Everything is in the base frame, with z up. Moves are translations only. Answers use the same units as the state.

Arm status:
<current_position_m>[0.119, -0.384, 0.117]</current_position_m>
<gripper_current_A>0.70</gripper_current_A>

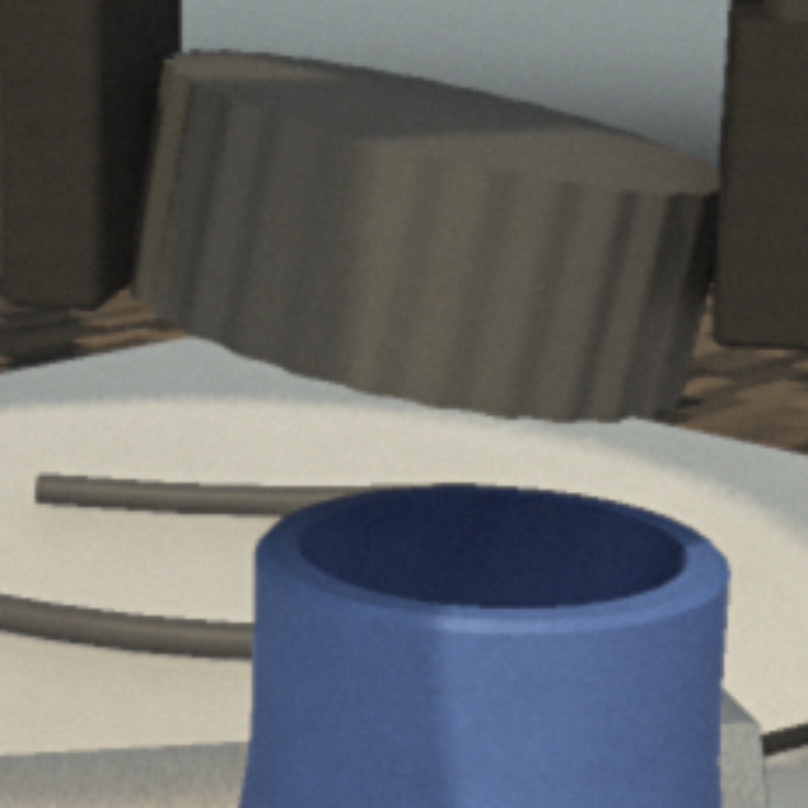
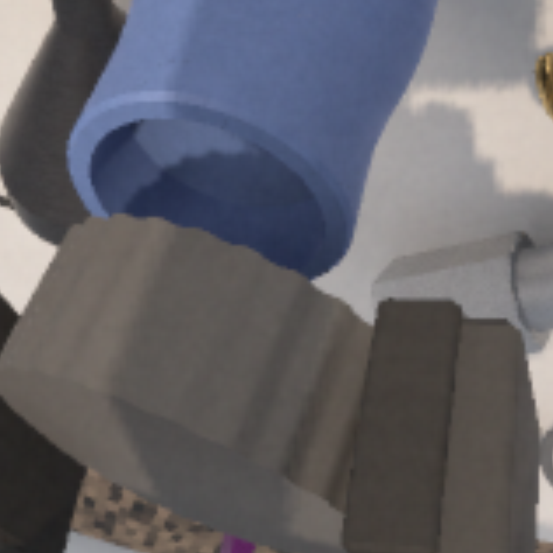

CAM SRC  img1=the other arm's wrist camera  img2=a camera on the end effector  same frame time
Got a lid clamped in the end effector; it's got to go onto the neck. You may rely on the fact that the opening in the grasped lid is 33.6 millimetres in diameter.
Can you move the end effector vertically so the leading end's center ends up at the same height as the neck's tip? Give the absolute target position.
[0.119, -0.384, 0.103]

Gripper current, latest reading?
0.70 A

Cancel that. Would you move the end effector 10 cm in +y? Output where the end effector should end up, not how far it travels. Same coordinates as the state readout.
[0.119, -0.284, 0.117]
